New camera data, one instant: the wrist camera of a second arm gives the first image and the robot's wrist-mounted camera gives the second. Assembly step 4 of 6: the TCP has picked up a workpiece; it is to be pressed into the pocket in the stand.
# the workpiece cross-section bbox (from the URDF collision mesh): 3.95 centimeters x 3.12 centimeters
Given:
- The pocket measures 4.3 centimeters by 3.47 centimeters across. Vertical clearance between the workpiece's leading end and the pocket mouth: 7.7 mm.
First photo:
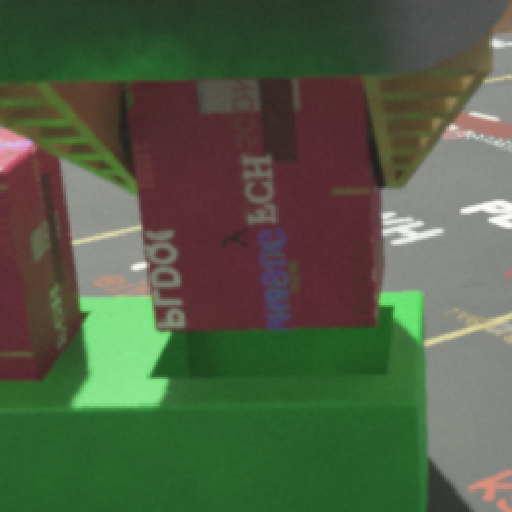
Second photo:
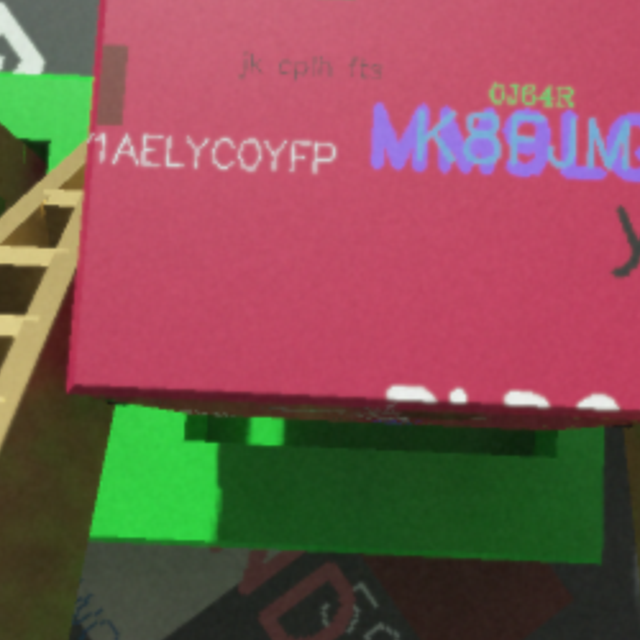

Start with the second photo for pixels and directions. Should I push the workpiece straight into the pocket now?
Yes. It's lined up and straight, so slide it straight in.
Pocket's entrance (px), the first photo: (278, 339)
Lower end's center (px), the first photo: (276, 299)
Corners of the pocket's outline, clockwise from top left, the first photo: (183, 309), (395, 305), (387, 374), (146, 378)
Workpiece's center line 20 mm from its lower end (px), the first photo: (268, 197)
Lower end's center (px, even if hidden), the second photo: (378, 281)
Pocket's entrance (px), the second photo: (377, 299)
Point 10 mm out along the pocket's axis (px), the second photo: (378, 288)
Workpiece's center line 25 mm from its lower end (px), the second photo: (378, 247)
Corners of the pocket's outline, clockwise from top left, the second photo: (204, 147), (563, 163), (557, 457), (183, 441)
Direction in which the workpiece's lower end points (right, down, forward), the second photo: [-0.01, 0.17, 0.99]
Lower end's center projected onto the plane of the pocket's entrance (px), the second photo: (377, 289)
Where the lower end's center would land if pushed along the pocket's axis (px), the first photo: (279, 337)

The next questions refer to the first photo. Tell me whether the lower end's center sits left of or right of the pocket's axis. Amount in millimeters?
0 mm
